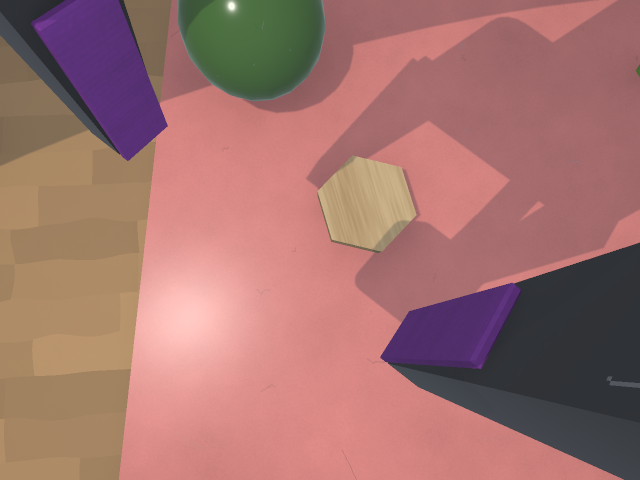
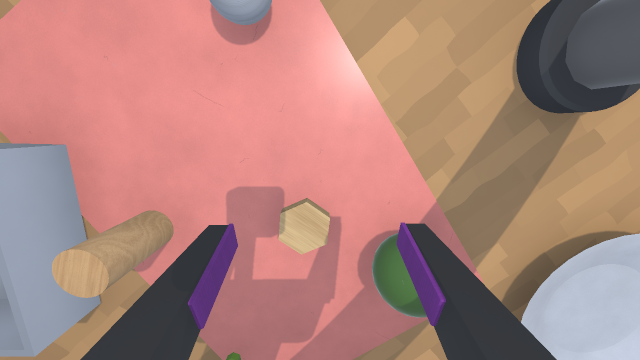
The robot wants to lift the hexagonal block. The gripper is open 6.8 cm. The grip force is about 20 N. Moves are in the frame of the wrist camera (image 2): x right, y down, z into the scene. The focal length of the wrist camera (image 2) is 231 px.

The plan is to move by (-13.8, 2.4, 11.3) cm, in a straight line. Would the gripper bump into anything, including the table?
Yes.

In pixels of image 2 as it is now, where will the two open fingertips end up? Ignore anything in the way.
(129, 231) and (204, 230)

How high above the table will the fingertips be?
-0.3 cm
